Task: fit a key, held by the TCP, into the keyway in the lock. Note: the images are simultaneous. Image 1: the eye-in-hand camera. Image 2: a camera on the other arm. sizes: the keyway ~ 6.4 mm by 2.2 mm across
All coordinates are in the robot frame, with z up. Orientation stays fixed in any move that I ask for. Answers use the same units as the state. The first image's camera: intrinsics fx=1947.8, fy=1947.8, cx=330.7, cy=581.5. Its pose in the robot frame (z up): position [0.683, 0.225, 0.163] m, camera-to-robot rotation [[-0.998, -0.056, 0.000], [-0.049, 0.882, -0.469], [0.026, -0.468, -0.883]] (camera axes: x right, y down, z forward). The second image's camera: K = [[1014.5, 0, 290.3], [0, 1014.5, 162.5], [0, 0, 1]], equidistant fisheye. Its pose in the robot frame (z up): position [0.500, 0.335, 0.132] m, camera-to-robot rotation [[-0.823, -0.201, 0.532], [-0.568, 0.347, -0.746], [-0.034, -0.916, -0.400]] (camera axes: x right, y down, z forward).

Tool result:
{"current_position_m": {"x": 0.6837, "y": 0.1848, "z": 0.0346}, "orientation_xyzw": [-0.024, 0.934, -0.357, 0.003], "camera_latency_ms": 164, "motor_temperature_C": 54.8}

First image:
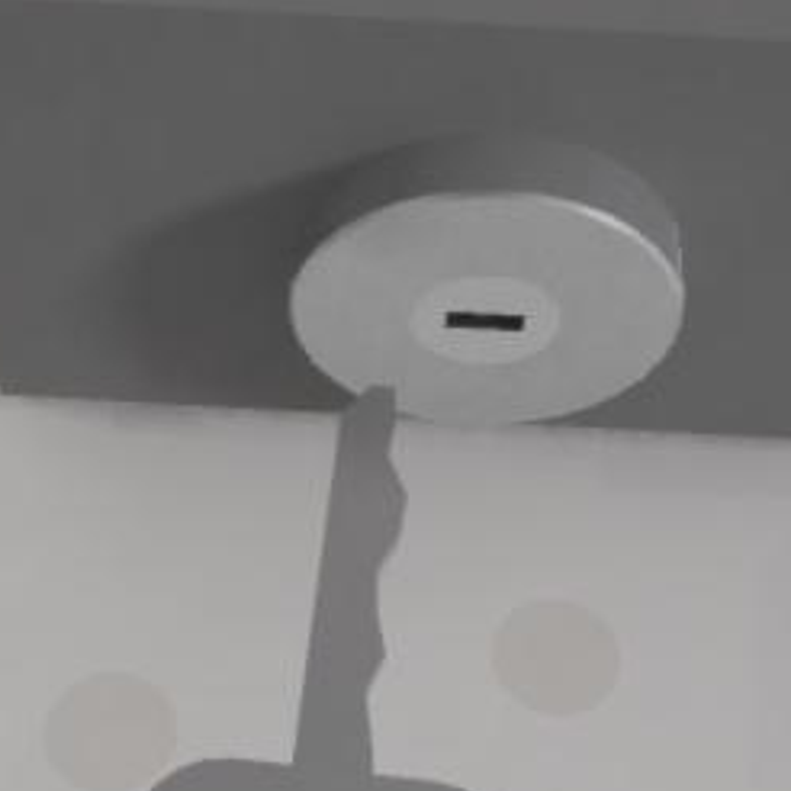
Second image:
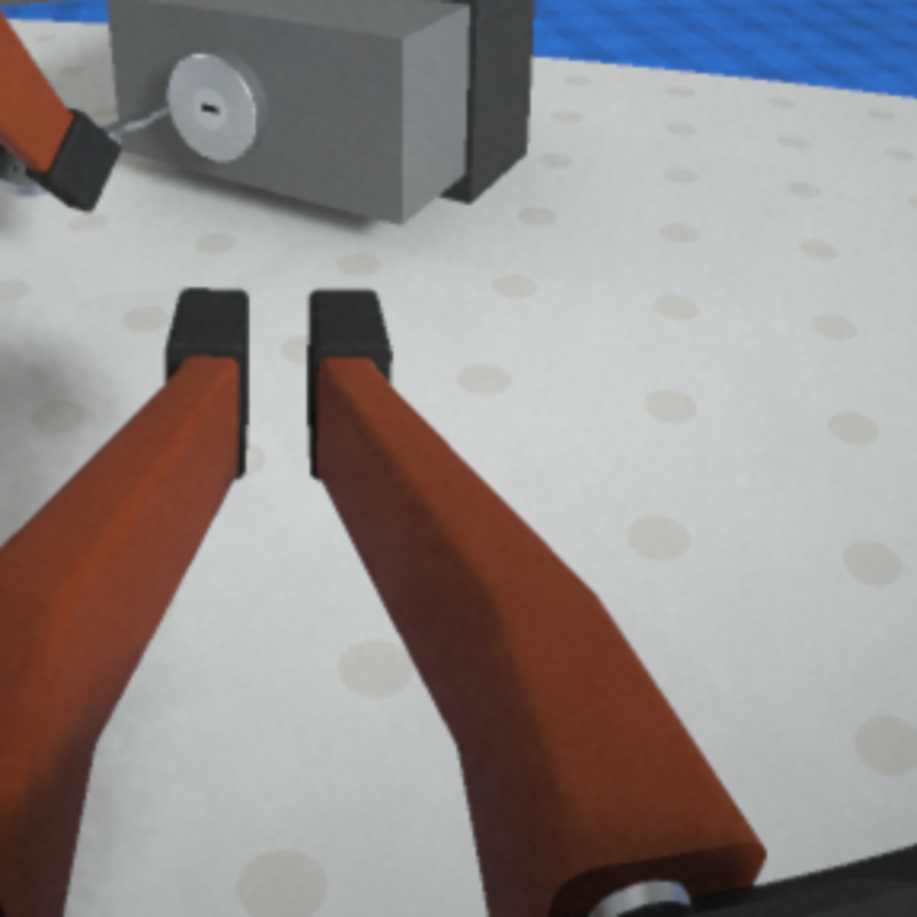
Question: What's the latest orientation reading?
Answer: [-0.024, 0.934, -0.357, 0.003]
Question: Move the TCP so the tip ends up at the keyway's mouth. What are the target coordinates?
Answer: {"x": 0.6758, "y": 0.1763, "z": 0.0330}
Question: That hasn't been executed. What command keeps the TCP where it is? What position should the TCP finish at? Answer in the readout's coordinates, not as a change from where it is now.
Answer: {"x": 0.6837, "y": 0.1848, "z": 0.0346}
